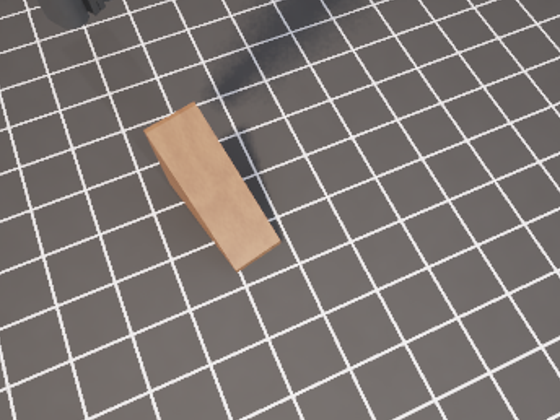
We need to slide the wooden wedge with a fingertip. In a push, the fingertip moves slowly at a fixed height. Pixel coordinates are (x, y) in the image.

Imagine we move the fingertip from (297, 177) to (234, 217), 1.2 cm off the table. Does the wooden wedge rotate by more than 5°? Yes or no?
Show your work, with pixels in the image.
In the image, it goes mostly left.
The center of mass is at (208, 184).
The push's line passes below the center of mass.
Pushing left, below the center of mass, turns it clockwise.
Answer: Yes
